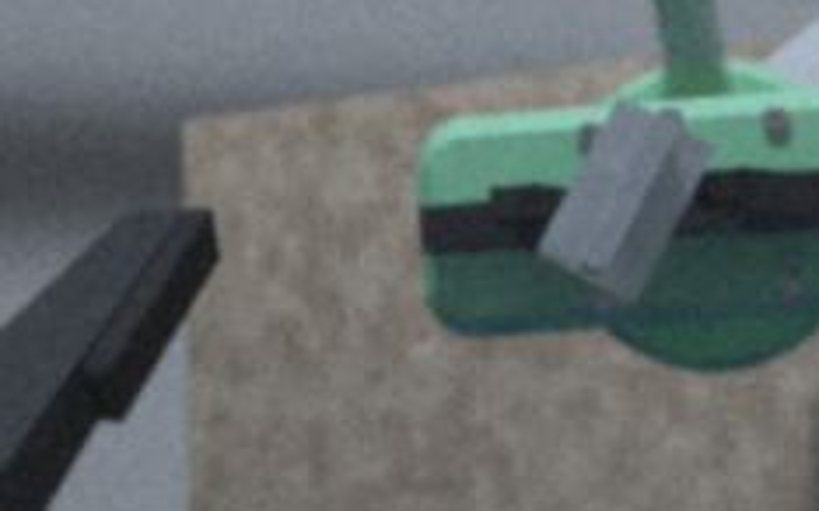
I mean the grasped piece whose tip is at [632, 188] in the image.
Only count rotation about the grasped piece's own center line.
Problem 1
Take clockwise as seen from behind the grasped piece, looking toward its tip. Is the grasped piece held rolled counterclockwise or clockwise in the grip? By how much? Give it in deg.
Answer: Counterclockwise, 31.7°
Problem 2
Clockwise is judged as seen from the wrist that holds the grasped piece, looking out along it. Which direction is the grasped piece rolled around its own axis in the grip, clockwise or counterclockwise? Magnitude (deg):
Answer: Counterclockwise, 31.7°
